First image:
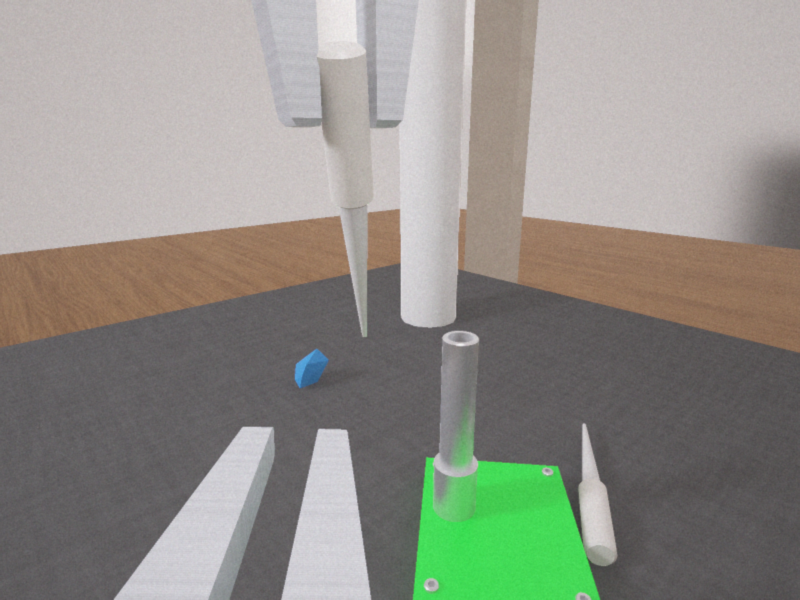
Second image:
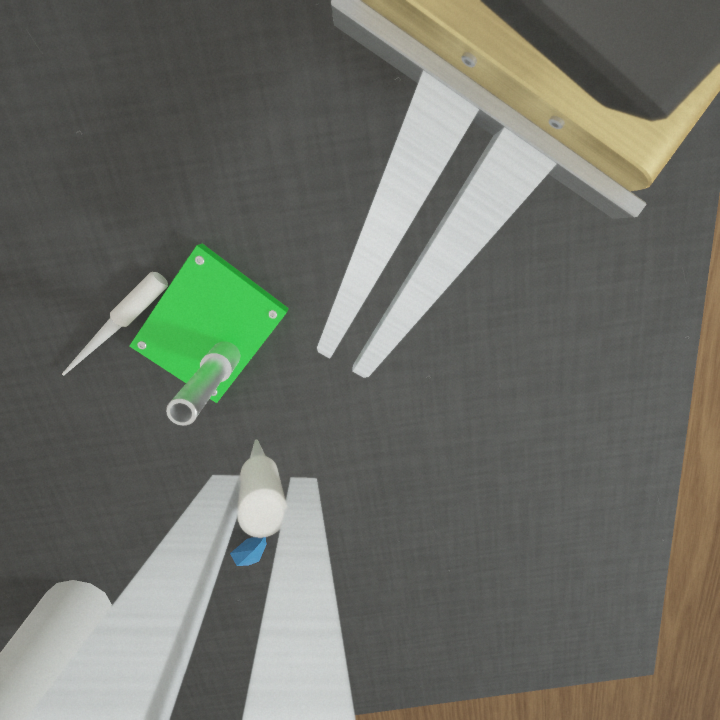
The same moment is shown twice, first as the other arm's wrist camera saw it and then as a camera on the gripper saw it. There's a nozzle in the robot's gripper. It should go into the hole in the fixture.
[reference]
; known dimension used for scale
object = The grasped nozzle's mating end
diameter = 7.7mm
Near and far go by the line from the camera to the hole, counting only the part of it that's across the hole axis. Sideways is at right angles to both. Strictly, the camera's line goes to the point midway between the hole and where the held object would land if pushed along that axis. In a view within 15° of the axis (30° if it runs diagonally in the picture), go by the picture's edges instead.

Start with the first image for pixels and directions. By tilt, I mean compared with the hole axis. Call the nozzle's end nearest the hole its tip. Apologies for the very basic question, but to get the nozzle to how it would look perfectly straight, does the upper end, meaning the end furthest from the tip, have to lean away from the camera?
Yes

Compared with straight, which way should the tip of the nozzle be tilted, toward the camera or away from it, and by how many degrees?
Toward the camera, 23°

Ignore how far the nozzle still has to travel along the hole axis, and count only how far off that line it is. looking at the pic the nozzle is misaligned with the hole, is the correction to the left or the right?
to the right

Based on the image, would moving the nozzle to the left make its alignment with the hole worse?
Yes

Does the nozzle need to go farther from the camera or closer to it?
Farther from the camera, by 7.5 mm.

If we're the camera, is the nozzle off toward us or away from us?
toward us

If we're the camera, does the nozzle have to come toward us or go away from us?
away from us
